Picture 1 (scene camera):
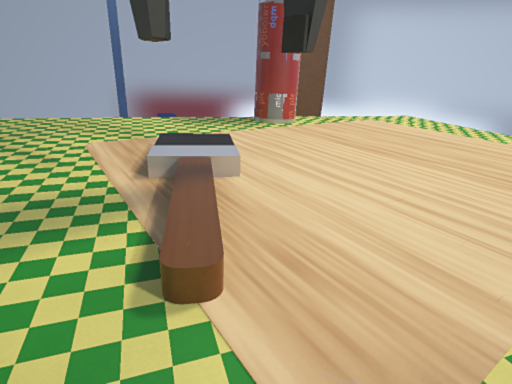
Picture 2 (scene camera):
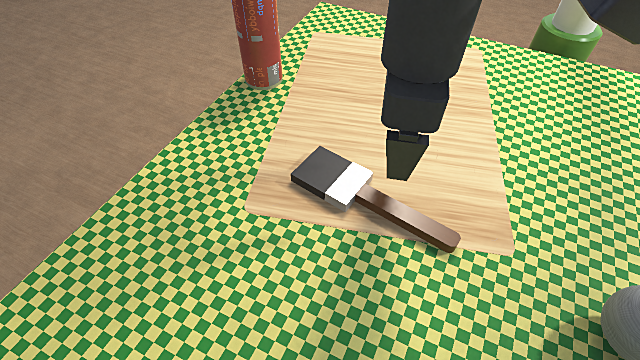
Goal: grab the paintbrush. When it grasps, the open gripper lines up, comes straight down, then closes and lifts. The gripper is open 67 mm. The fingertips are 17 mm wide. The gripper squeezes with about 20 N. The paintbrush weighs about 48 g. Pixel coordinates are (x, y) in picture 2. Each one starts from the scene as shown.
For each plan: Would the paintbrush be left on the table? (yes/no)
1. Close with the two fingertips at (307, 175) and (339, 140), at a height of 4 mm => yes
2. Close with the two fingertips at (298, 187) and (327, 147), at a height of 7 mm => no
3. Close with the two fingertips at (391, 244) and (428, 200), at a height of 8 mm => no
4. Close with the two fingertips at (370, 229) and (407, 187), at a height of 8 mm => no
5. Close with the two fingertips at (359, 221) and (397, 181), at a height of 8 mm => no
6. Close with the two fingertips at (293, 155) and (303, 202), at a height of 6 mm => yes
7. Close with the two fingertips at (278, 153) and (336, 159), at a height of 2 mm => yes
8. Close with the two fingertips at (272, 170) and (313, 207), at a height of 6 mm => yes
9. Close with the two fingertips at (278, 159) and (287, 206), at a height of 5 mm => yes
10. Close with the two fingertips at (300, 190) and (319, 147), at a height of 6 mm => no
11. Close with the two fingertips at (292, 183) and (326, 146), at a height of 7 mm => no
